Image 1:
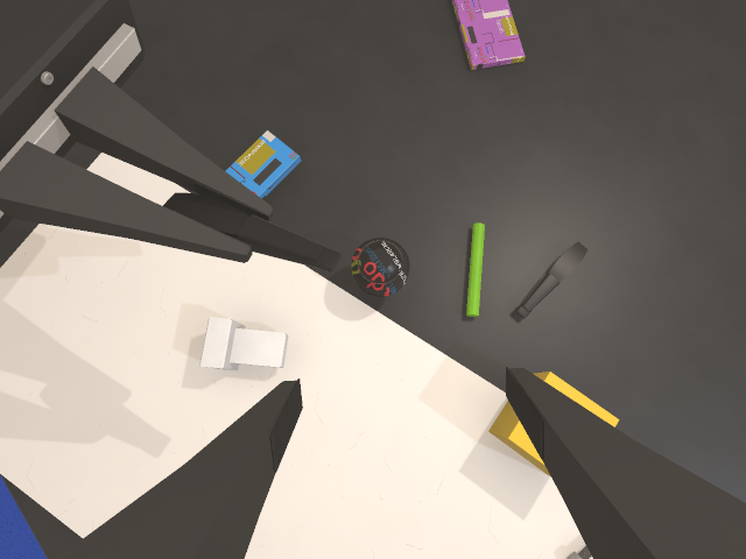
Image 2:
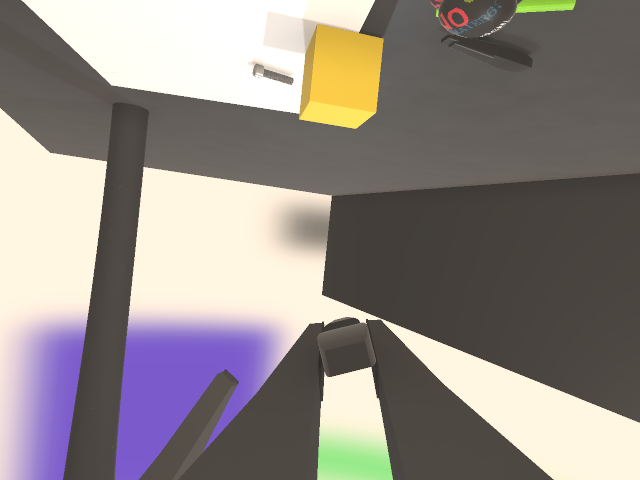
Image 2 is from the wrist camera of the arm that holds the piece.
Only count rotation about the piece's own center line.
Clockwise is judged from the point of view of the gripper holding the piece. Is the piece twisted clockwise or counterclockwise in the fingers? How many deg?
counterclockwise, 11°
